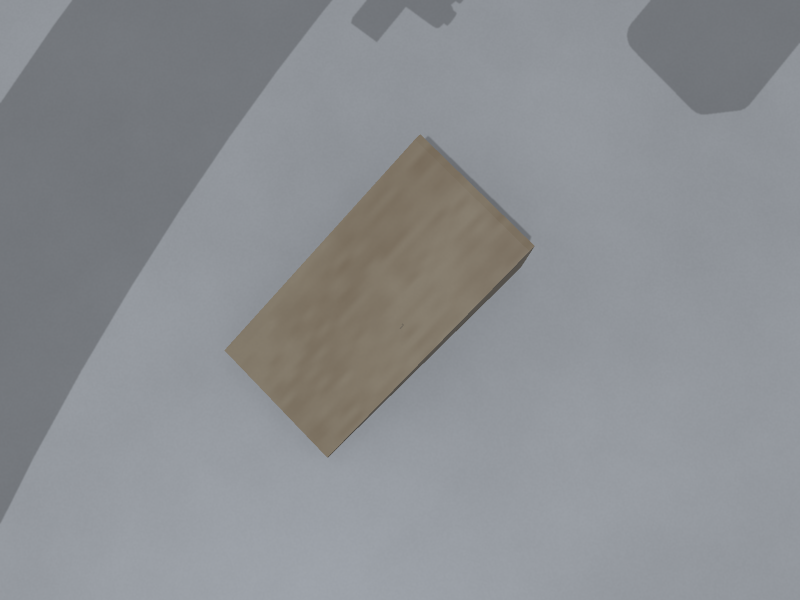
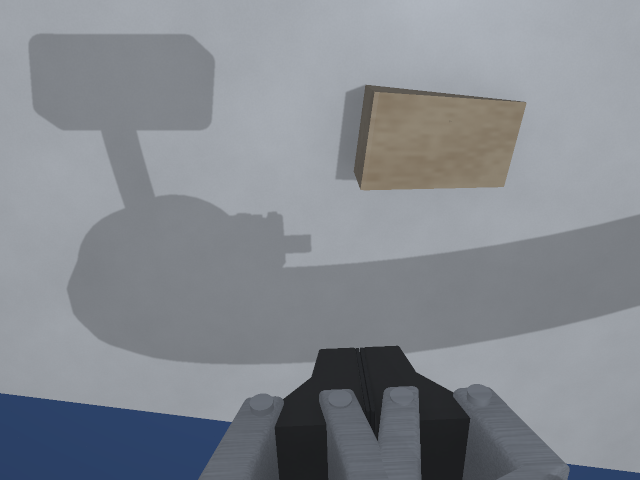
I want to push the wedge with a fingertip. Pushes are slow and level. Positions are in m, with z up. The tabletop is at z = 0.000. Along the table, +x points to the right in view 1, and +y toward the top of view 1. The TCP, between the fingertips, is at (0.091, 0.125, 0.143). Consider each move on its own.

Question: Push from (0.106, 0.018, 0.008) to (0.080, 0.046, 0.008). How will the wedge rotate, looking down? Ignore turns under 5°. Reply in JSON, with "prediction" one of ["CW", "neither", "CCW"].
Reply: {"prediction": "CW"}

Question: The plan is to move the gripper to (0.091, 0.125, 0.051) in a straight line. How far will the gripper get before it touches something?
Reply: All the way

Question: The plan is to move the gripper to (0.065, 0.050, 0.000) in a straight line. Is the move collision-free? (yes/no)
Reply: no

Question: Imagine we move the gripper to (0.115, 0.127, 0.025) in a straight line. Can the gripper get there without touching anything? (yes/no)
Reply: yes

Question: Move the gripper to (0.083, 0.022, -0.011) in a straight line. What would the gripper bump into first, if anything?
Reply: The wedge

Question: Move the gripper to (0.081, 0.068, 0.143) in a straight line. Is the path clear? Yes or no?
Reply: Yes
